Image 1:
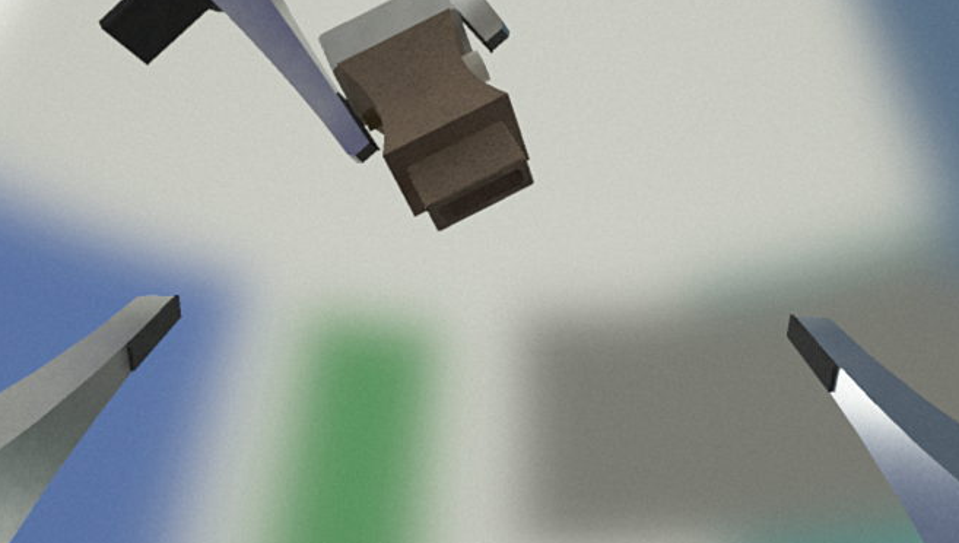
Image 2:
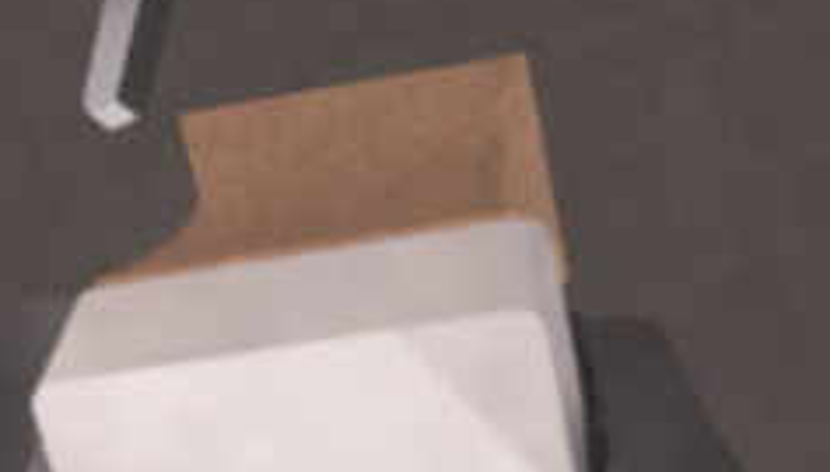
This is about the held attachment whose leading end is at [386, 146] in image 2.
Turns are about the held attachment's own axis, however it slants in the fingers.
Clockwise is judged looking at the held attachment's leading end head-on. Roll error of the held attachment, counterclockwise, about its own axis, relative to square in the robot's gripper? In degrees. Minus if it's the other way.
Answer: -14
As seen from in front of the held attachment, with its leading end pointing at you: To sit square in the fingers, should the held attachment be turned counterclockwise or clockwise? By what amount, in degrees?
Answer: 14° counterclockwise
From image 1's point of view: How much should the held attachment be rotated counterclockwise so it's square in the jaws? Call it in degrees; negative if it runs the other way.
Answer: 14
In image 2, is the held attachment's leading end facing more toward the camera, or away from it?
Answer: Away
